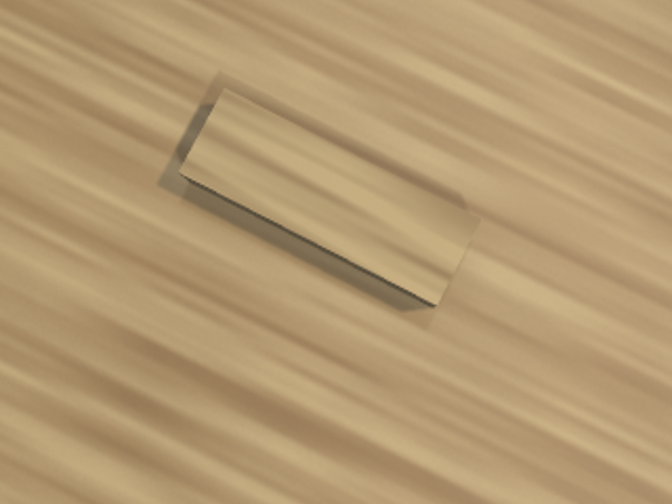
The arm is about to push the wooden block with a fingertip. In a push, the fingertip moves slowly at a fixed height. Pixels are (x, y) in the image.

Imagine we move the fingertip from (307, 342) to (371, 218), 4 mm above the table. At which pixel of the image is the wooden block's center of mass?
(330, 200)

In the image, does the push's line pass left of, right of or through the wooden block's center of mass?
Right of it

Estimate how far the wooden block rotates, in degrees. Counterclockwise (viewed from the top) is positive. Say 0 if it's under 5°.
34
